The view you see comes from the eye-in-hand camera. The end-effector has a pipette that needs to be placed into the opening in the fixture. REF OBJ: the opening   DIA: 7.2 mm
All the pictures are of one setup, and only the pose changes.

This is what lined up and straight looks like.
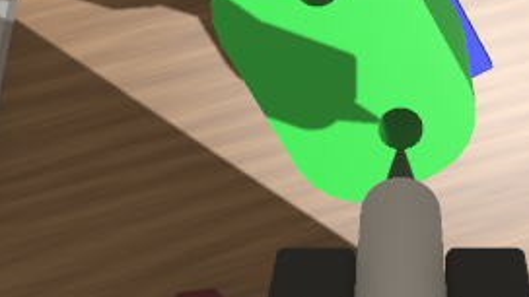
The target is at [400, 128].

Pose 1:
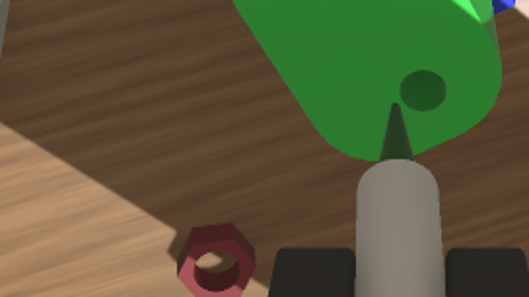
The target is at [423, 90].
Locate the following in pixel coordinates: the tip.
[395, 106]

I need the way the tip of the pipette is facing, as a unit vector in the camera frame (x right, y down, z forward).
[-0.02, -0.48, 0.88]

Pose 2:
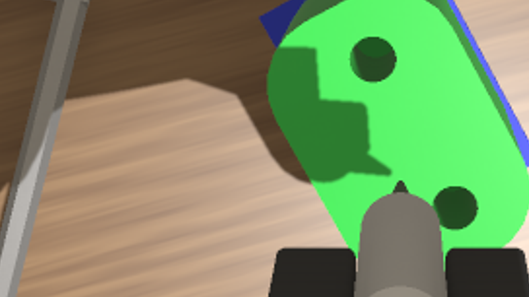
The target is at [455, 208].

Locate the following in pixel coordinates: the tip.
[400, 184]

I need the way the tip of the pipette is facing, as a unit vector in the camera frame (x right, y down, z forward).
[0.00, -0.17, 0.98]

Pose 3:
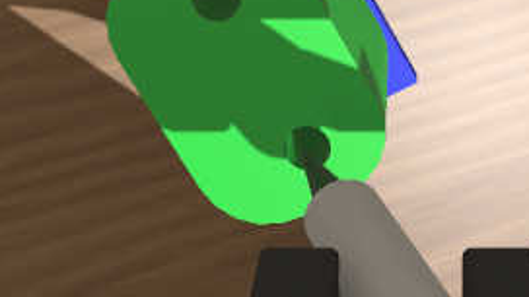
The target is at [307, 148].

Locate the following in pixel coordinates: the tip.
[305, 154]

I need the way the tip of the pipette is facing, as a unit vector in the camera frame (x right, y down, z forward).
[-0.31, -0.30, 0.90]

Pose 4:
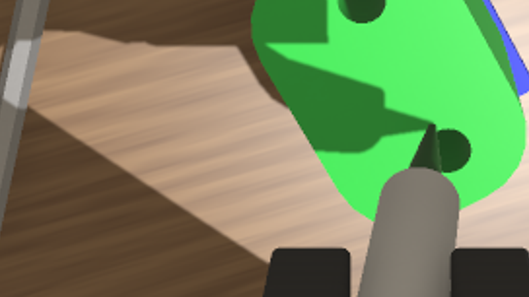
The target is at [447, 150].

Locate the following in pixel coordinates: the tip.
[432, 127]

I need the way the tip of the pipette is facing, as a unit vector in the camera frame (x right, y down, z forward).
[0.10, -0.40, 0.91]

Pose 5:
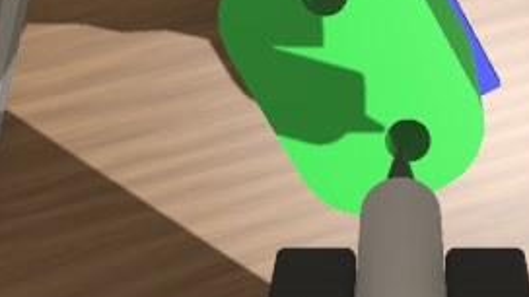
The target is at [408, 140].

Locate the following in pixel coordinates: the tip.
[400, 151]

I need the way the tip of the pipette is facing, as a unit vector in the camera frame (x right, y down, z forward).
[0.00, -0.31, 0.95]

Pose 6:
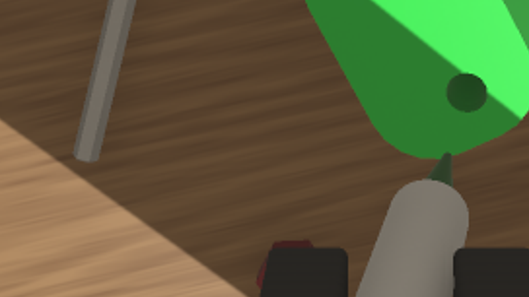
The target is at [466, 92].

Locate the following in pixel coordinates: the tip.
[447, 156]

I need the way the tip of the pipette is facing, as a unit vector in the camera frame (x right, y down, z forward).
[0.15, -0.29, 0.95]

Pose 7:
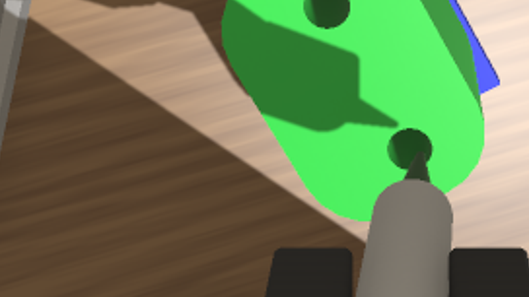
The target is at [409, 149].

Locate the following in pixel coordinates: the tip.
[420, 155]

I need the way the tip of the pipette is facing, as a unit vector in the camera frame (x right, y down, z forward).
[0.06, -0.29, 0.95]
